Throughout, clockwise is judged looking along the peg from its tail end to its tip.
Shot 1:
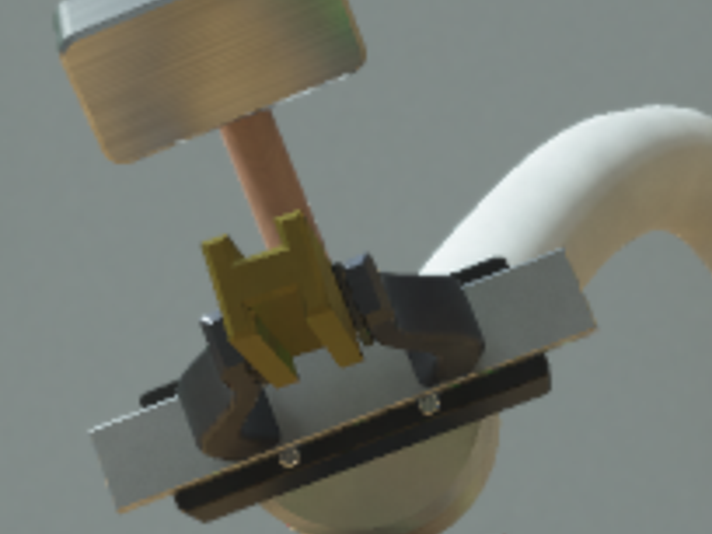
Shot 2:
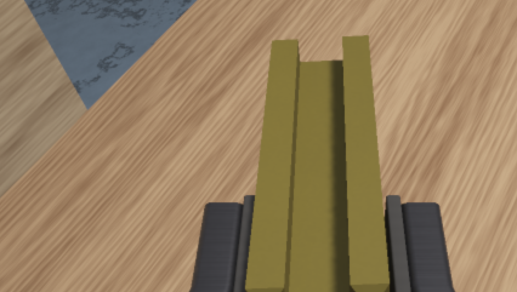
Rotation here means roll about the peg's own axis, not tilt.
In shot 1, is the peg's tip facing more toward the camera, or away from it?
toward
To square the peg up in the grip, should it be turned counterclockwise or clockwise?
clockwise
